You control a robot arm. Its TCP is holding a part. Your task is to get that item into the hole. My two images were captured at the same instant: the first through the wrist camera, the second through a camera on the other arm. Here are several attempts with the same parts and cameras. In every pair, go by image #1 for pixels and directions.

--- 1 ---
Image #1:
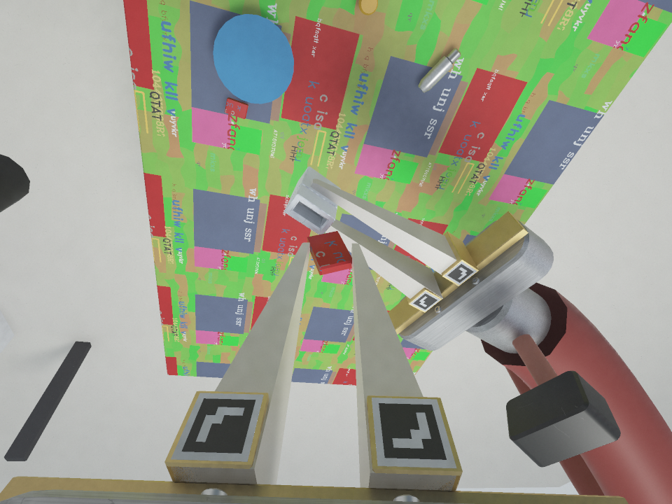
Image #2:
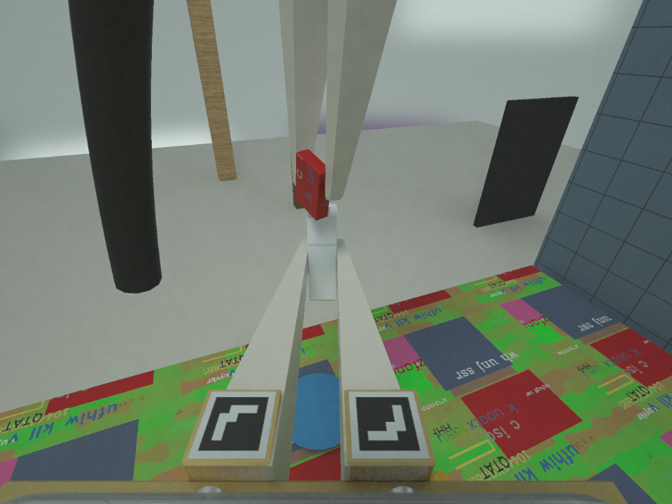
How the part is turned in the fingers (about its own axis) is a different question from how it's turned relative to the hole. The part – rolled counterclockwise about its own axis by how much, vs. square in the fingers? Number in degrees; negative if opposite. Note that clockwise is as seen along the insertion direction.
-1.4
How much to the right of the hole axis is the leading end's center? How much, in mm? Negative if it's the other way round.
9.5
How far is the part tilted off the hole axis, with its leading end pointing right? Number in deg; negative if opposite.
-25.3
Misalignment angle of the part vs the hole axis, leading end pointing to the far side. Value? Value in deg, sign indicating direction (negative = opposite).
-4.3
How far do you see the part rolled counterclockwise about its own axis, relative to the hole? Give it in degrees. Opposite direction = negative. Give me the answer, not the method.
35.5
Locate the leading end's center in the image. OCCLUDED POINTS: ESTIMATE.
(322, 236)
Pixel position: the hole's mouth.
(309, 215)

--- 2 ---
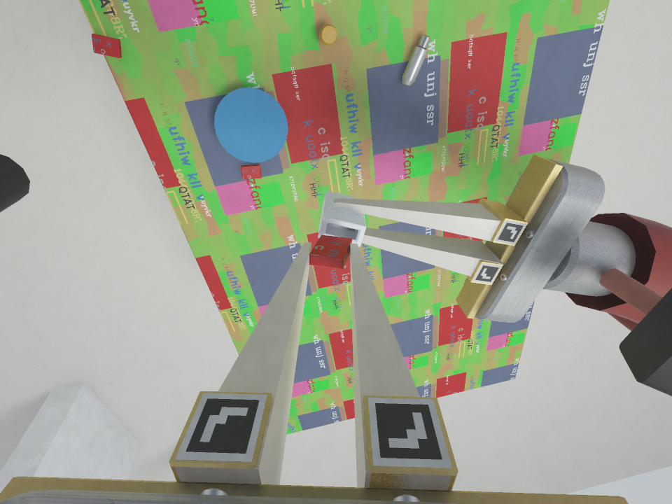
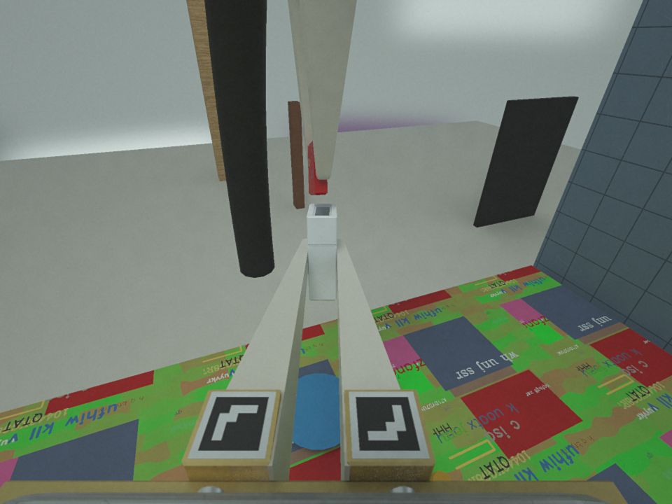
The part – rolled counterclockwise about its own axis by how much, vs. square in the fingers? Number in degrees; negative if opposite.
-0.2
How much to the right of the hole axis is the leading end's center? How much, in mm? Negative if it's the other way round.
-2.6
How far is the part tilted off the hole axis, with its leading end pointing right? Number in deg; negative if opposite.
11.9
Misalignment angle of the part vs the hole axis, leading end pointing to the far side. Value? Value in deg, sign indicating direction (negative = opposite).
2.0
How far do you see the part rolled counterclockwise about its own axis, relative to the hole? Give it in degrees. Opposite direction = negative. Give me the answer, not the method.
12.9
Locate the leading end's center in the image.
(337, 240)
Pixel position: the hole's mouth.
(341, 232)

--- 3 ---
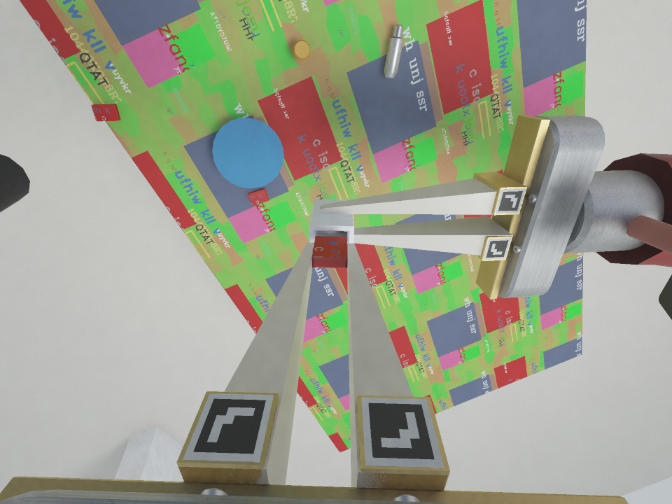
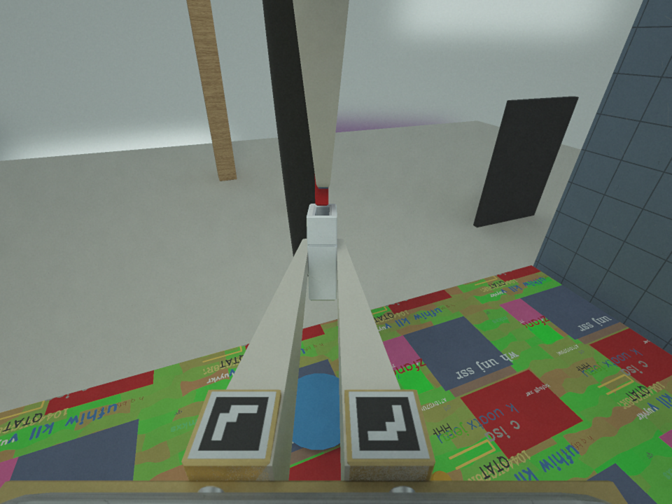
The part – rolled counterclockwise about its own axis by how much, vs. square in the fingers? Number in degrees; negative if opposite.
0.0
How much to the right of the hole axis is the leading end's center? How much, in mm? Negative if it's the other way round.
0.0
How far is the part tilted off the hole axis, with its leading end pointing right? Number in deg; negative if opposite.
0.0
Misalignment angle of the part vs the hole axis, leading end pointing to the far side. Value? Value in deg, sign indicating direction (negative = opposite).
0.0
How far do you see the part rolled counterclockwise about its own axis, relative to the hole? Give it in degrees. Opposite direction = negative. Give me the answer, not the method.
0.0
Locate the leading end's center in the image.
(331, 240)
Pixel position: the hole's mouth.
(331, 237)
